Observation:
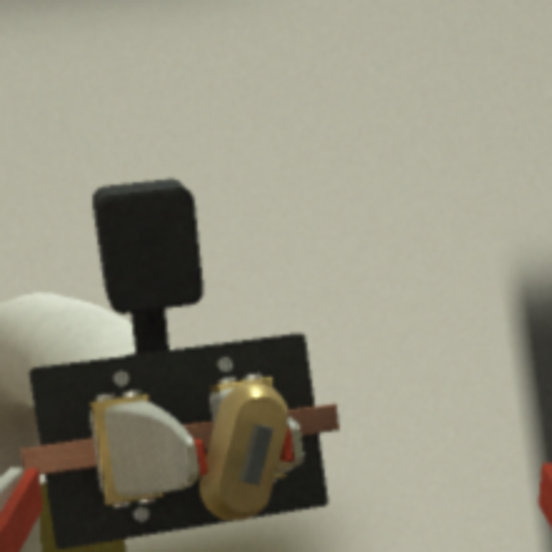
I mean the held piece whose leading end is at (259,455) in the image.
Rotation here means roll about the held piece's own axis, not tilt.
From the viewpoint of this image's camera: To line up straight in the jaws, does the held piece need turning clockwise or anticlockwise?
Anticlockwise

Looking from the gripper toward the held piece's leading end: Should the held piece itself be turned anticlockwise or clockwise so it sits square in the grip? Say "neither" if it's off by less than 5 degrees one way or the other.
Clockwise

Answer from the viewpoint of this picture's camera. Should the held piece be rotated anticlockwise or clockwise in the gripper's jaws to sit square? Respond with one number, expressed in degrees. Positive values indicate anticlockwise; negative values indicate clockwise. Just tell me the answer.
23

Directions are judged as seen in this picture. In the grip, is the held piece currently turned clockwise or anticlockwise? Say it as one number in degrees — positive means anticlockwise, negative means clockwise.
-23
